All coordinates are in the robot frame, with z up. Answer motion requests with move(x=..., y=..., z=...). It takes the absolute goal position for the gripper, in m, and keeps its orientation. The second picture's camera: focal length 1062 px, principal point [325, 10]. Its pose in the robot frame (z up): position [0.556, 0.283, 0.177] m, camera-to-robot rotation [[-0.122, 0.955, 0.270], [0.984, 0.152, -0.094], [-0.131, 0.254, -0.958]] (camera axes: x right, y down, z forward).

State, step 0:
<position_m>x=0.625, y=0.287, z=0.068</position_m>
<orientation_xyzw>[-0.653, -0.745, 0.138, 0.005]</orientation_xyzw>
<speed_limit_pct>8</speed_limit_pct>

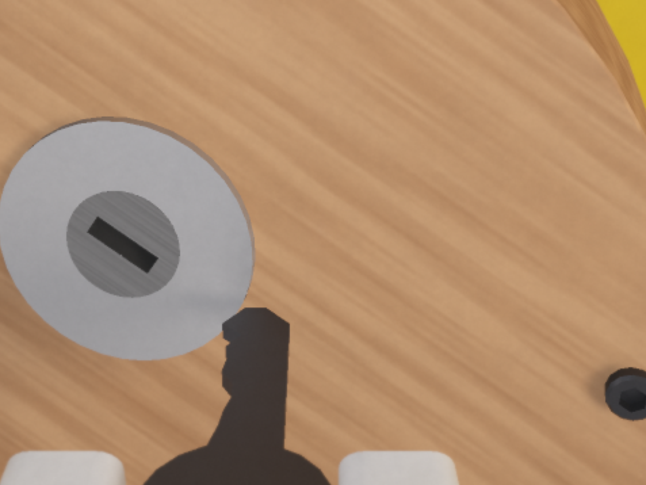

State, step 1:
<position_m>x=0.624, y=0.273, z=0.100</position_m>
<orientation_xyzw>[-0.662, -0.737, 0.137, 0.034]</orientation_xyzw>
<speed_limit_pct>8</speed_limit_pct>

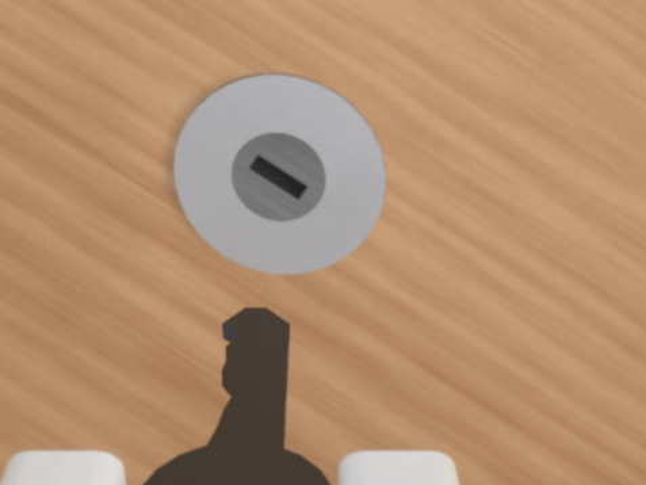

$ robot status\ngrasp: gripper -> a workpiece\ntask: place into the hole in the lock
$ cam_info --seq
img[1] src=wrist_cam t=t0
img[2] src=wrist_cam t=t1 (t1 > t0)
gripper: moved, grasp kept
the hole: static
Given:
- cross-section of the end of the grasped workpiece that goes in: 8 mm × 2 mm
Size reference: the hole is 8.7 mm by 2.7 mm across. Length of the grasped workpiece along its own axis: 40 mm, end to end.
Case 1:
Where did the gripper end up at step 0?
x=0.625, y=0.287, z=0.068
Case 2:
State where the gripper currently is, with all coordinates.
x=0.624, y=0.273, z=0.100
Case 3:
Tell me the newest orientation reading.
[-0.662, -0.737, 0.137, 0.034]
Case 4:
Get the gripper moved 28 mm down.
move(x=0.624, y=0.273, z=0.072)
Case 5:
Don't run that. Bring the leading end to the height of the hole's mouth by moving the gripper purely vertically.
move(x=0.624, y=0.273, z=0.066)
